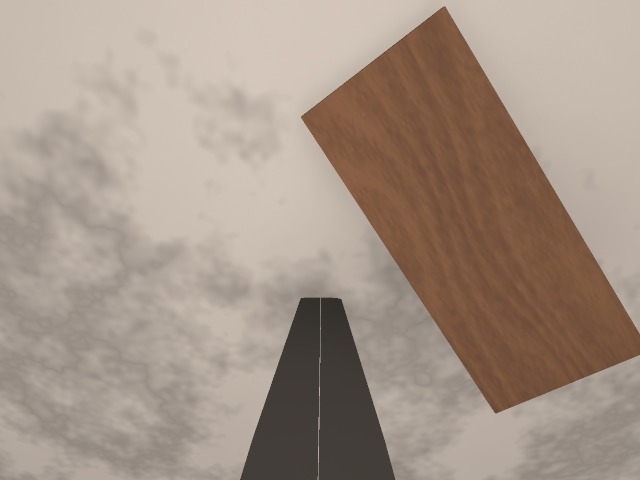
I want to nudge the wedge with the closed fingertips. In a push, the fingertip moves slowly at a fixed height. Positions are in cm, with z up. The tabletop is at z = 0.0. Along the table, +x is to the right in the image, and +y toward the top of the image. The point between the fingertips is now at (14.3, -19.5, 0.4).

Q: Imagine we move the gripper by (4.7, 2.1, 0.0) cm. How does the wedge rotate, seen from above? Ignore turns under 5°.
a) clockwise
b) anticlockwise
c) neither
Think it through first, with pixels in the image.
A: The push goes from (320, 304) to (451, 256).
In the image, it goes mostly right.
The center of mass is at (484, 258). Projected to the push's height, it's at (475, 248).
The push's line passes through the center of mass.
Pushing right, through the center of mass, slides it with almost no turn.
Answer: c

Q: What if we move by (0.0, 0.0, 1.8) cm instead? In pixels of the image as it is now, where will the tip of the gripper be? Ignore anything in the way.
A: (320, 336)
